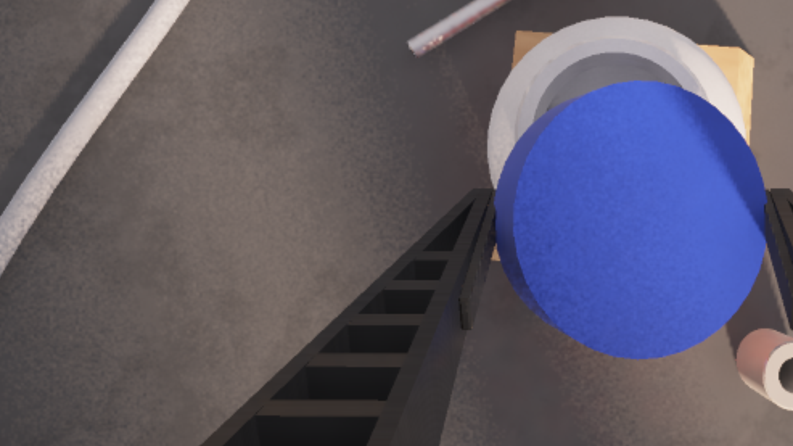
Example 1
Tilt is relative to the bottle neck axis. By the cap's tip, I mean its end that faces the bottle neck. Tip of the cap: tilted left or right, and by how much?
Left by 20°
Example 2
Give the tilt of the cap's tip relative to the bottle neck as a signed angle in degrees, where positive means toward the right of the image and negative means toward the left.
-20°
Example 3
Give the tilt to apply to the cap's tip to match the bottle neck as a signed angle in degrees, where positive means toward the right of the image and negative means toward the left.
+20°
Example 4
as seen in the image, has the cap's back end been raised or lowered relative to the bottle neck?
it's been lowered.
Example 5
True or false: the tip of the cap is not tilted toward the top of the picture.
False
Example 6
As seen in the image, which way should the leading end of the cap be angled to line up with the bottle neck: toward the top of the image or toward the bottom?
bottom
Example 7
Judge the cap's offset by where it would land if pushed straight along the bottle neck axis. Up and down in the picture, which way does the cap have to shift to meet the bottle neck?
Up
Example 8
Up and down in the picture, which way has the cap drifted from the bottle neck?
Down
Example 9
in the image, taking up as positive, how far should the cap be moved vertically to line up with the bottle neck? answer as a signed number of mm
+16.5 mm
